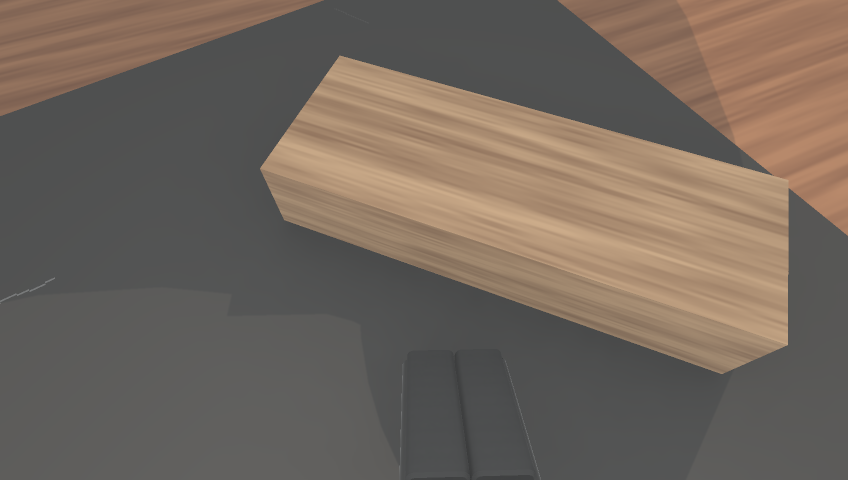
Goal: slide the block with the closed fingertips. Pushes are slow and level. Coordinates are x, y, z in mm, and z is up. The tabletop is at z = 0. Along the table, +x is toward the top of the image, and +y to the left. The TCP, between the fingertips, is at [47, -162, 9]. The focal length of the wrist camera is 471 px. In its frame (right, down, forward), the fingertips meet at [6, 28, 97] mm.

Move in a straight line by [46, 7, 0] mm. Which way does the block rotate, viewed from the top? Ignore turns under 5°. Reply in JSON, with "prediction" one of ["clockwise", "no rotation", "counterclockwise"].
{"prediction": "clockwise"}

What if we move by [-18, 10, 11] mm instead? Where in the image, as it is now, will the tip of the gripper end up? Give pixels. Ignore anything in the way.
[403, 472]

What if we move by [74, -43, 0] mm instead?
[596, 112]

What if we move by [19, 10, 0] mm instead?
[405, 289]
